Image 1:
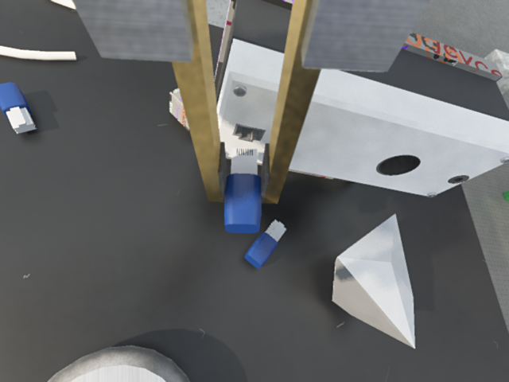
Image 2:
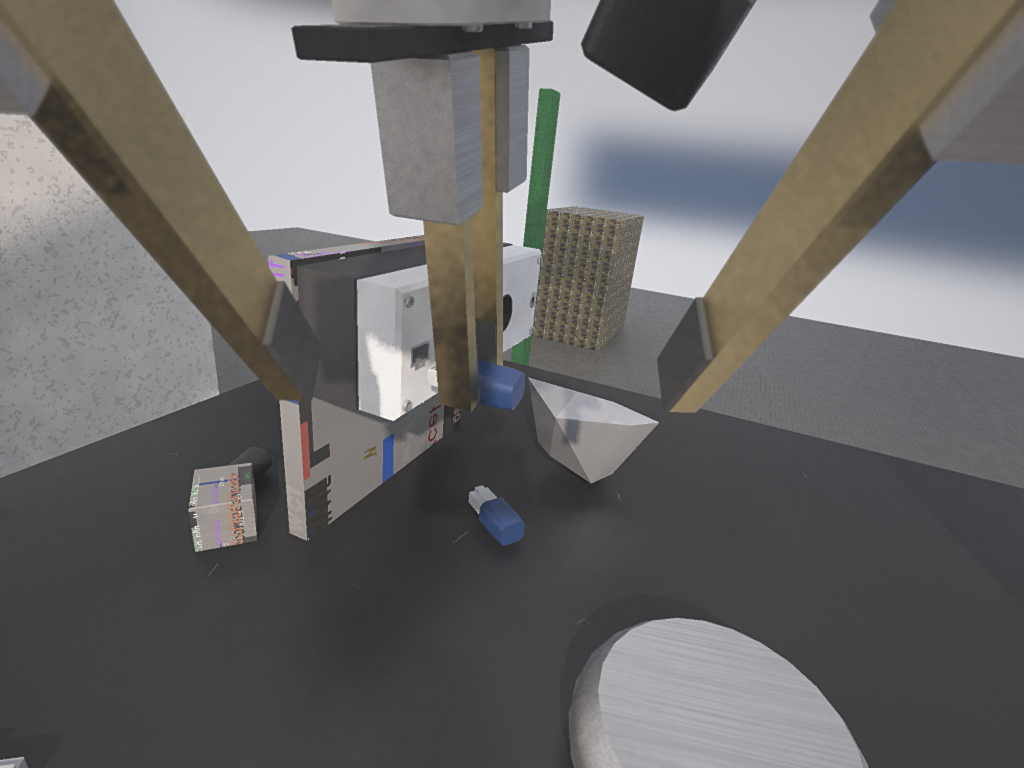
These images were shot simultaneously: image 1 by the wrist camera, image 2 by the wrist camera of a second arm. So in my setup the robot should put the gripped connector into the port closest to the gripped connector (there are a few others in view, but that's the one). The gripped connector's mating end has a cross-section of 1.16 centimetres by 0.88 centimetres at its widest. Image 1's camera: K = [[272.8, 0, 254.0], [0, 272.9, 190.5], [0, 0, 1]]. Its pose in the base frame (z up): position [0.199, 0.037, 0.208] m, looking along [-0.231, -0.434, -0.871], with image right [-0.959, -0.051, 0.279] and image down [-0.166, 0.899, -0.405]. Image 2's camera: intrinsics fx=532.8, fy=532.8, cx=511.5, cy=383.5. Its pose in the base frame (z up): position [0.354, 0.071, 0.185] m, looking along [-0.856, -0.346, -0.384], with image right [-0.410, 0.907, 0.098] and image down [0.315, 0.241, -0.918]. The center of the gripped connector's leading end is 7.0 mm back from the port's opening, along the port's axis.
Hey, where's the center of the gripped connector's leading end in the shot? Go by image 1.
(244, 151)
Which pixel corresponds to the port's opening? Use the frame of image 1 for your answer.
(248, 132)
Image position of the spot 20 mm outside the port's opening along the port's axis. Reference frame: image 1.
(246, 170)
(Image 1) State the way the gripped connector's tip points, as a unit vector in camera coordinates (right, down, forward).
[0.01, -0.90, 0.43]
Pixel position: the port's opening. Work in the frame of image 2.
(420, 353)
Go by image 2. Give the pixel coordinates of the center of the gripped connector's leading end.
(434, 370)
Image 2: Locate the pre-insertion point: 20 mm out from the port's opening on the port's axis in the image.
(462, 364)
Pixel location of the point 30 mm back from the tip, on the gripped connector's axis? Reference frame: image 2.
(500, 387)
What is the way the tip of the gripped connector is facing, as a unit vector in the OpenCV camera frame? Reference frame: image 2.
[-0.92, -0.23, 0.31]
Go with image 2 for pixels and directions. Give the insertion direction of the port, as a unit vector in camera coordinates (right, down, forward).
[-0.91, -0.24, 0.35]
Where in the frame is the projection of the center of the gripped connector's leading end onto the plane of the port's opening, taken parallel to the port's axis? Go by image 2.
(420, 366)
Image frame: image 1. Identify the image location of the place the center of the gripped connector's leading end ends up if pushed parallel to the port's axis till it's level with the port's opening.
(245, 139)
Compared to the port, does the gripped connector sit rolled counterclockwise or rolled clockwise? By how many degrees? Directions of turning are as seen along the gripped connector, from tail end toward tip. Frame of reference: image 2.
counterclockwise, 13°
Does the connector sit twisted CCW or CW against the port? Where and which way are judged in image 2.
It sits twisted 13° CCW.
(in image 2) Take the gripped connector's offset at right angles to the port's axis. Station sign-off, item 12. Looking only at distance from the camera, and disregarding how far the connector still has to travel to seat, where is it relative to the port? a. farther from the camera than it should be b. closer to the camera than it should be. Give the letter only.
a
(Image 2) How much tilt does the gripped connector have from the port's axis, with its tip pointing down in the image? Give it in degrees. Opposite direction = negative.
1
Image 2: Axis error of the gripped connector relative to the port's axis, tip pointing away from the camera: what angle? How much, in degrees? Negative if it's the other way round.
-2
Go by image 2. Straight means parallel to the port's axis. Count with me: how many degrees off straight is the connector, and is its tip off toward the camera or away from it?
2 degrees, toward the camera.
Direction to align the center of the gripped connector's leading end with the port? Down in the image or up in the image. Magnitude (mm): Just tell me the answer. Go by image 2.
up, 5 mm
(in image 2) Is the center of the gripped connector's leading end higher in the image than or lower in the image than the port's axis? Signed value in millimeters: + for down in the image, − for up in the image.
5
